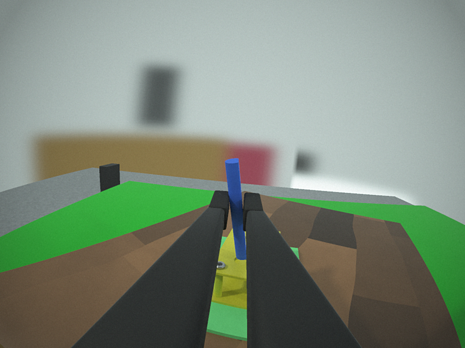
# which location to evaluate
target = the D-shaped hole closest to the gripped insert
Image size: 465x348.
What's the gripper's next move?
Tilt the gripped insert's top 9° right and 11° farther from the camera, pivoting on its tip. Turn it 11° clockwise, as seen from its top. Shift the gripped insert 2 mm closer to the camera. Then slide it straight in.
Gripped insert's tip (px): (242, 255)
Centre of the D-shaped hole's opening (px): (242, 260)
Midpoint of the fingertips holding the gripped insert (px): (236, 202)
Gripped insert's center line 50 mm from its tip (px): (235, 181)
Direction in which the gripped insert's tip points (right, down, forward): [0.09, 0.94, 0.34]
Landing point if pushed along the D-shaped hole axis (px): (242, 259)
